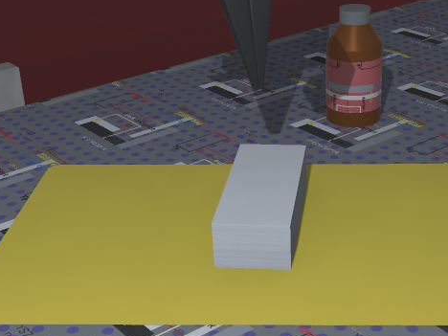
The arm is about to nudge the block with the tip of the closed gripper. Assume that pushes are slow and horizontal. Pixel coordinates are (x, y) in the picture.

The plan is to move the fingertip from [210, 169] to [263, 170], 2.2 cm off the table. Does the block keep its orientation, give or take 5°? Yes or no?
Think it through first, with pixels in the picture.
In the picture, it goes mostly right.
The center of mass is at [263, 201].
The push's line passes above the center of mass.
Pushing right, above the center of mass, turns it clockwise.
Answer: No
